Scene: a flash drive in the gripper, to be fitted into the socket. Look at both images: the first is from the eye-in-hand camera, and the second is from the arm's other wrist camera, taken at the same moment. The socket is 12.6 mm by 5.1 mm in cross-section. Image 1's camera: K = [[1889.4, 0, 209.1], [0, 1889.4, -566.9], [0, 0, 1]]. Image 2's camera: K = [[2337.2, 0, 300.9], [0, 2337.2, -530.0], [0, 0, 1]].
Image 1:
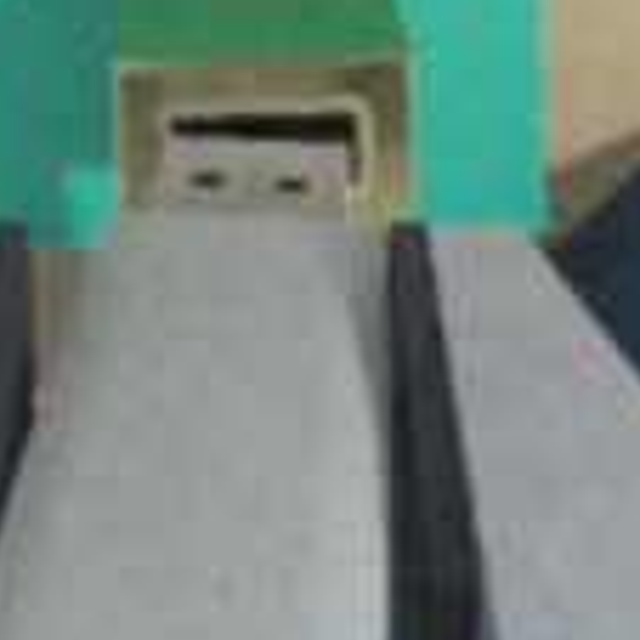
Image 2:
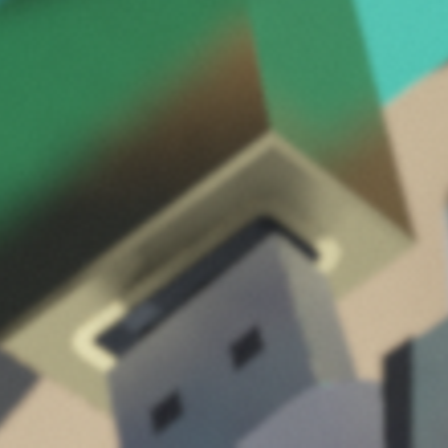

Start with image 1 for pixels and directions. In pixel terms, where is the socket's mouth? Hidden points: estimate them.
(265, 150)

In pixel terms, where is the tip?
(257, 172)

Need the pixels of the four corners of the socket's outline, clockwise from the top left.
(169, 115), (358, 110), (360, 185), (171, 190)

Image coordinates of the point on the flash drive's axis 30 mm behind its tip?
(206, 470)

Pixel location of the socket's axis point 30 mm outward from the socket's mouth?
(281, 412)

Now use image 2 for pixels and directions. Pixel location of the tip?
(215, 321)

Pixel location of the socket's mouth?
(206, 297)

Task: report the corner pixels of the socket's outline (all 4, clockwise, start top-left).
(86, 340), (265, 209), (326, 255), (150, 382)

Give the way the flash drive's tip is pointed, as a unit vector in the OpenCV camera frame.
[-0.21, -0.38, 0.90]

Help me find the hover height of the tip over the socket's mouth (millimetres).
2.2 mm

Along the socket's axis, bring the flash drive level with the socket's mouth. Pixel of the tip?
(209, 288)

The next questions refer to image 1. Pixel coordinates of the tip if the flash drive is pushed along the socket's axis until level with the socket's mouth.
(256, 156)

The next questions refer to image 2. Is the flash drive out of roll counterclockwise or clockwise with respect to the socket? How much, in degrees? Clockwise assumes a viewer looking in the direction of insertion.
clockwise, 2°

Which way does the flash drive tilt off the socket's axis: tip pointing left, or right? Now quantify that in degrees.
left, 4°

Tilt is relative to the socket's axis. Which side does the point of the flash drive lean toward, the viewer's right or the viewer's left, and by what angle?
The viewer's left, 4°

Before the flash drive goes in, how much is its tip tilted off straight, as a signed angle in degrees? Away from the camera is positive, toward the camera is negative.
+6°

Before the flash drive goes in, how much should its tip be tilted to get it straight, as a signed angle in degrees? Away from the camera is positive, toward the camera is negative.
-6°

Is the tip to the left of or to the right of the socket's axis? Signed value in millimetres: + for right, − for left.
0.2

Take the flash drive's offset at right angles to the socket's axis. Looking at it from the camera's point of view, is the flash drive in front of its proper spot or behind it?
front

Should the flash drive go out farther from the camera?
Yes

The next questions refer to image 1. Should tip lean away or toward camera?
away

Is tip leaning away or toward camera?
toward
